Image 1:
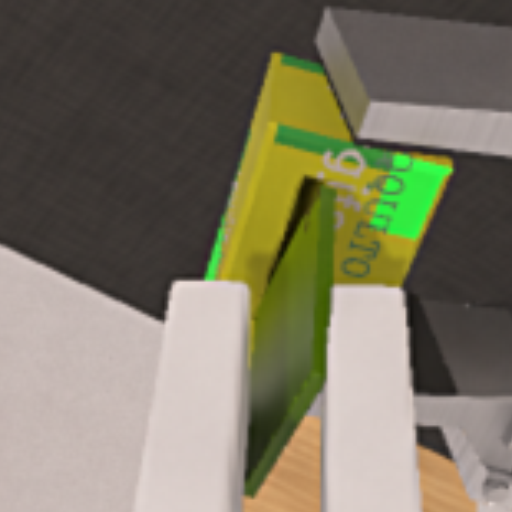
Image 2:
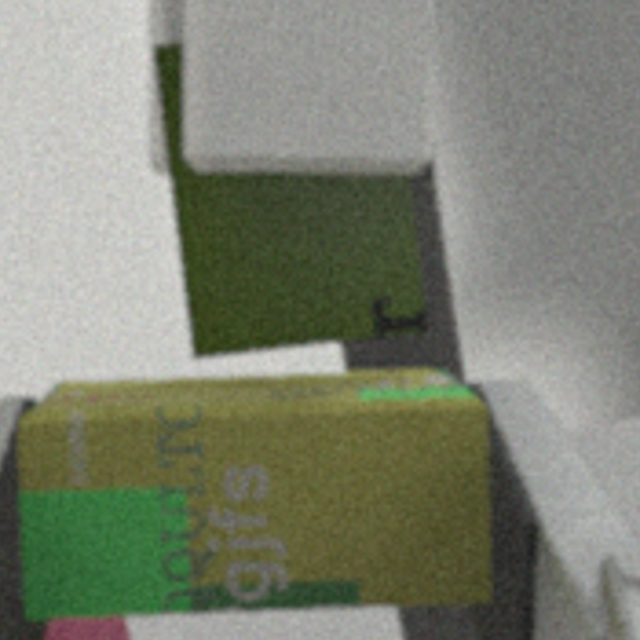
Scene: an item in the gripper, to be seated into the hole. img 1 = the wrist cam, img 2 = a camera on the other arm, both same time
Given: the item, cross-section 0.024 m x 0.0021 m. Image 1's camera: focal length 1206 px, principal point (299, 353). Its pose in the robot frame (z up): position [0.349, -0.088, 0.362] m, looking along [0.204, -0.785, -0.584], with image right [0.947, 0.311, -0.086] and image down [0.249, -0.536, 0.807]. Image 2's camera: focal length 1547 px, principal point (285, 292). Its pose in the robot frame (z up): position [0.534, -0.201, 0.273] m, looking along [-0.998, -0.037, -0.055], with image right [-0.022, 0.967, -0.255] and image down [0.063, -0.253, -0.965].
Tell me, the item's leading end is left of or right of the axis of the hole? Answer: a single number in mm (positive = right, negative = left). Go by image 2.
+3.3

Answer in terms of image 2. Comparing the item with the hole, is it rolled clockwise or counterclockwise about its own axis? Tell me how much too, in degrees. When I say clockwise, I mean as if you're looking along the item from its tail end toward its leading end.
Clockwise, 5 degrees

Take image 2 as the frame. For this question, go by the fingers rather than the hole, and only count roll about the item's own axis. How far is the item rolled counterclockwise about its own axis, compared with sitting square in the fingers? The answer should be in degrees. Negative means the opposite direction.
-20

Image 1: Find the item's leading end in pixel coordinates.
(294, 251)

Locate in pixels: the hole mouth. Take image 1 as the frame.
(288, 254)

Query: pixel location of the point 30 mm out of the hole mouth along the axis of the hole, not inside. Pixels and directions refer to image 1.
(283, 409)

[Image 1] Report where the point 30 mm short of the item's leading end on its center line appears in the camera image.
(281, 426)

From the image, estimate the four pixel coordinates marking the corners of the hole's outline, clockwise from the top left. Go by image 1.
(304, 178), (325, 183), (274, 323), (255, 319)

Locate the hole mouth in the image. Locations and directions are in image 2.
(278, 382)

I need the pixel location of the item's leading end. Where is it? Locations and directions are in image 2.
(310, 345)

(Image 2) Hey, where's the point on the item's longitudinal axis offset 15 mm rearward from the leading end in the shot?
(292, 198)

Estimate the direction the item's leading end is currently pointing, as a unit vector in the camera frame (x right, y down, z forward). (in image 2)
[0.12, 0.99, 0.06]

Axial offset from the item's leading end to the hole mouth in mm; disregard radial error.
3.6 mm

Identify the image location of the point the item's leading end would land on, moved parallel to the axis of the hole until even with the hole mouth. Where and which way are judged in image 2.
(311, 380)

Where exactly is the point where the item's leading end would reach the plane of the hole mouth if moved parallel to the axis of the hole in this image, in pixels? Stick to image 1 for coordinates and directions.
(294, 235)
